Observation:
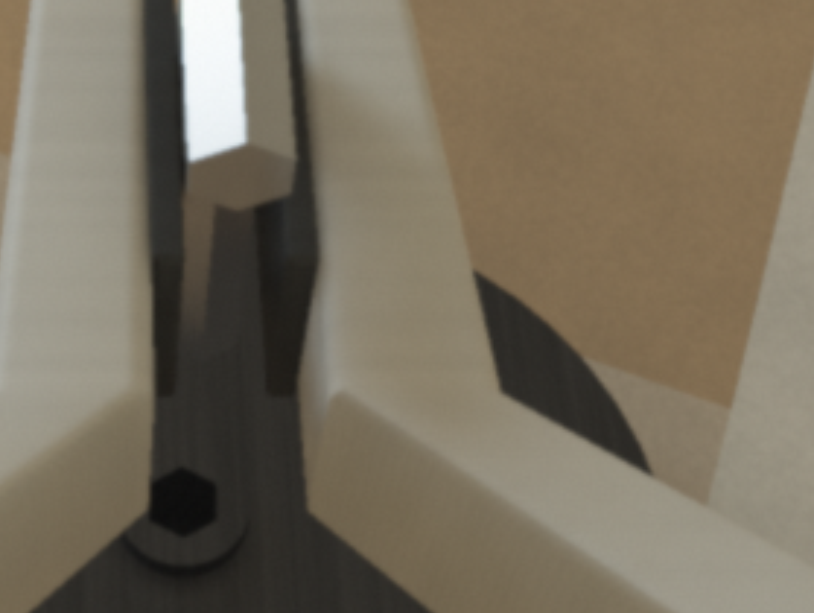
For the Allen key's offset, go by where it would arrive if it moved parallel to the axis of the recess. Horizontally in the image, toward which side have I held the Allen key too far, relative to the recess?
The right.
